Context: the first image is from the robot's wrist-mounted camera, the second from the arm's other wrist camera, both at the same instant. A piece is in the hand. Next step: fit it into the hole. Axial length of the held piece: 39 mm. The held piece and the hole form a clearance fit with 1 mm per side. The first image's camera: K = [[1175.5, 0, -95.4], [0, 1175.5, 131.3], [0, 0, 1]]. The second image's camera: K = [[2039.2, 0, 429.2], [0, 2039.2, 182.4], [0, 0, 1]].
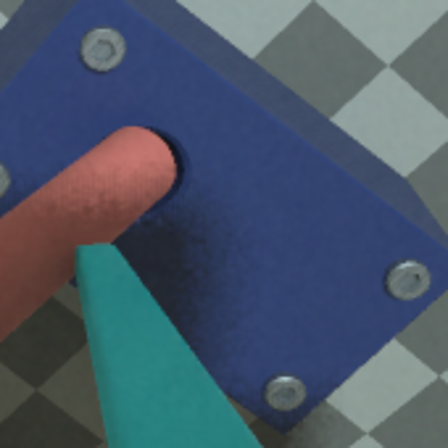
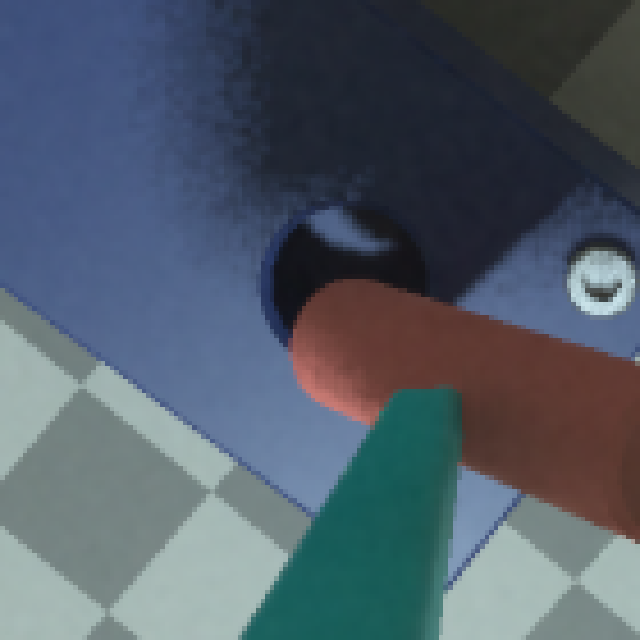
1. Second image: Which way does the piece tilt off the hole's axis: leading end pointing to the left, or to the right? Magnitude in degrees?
32° left
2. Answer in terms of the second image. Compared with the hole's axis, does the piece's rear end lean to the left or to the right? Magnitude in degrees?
32° right
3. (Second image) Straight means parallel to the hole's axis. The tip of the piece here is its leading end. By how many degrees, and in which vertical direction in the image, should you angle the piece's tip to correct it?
2° up
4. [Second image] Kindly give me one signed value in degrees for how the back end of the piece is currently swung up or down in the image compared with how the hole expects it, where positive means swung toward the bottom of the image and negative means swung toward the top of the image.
-2°
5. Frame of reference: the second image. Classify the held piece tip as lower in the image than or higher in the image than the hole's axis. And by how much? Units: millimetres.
3.2 mm lower
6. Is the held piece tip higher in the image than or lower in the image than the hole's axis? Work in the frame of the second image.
lower
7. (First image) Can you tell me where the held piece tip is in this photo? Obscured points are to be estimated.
(140, 161)
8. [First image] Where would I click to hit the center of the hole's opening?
(137, 174)
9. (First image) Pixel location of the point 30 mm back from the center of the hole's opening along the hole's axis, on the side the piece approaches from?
(167, 305)
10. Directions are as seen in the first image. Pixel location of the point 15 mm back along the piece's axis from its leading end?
(77, 213)
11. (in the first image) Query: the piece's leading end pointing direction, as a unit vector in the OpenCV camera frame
[0.59, -0.35, 0.72]
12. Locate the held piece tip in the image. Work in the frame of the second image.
(346, 342)
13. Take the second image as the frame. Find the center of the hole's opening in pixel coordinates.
(348, 286)
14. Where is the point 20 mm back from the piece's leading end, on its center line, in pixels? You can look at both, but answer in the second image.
(496, 398)
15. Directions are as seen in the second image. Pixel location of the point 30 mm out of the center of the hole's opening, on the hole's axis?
(304, 398)
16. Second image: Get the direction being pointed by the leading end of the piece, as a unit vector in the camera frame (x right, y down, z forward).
[-0.49, -0.10, 0.87]
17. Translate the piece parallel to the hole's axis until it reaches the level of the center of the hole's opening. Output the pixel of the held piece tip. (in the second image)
(350, 331)
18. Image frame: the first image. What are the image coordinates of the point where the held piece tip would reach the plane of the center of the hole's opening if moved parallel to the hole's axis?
(138, 150)
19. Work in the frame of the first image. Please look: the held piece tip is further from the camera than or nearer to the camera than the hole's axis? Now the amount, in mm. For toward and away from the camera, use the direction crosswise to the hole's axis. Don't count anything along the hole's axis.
3.1 mm nearer
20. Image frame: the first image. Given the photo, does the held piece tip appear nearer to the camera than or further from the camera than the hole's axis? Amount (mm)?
3.1 mm nearer
